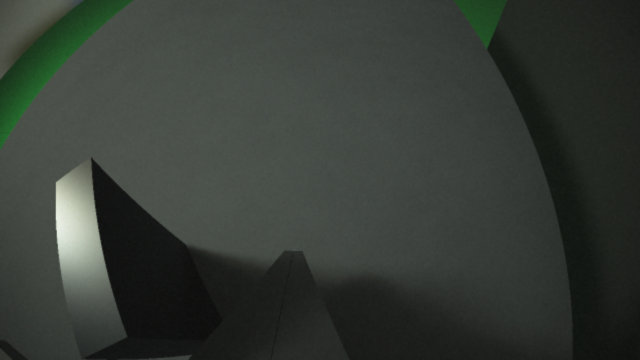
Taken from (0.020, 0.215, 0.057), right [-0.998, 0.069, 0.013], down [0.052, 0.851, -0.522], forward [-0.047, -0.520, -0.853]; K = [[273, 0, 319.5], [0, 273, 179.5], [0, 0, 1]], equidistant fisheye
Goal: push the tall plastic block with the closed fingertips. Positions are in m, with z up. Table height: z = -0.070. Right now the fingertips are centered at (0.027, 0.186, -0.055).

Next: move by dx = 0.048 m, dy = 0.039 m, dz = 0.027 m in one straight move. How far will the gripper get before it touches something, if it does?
About 0.024 m
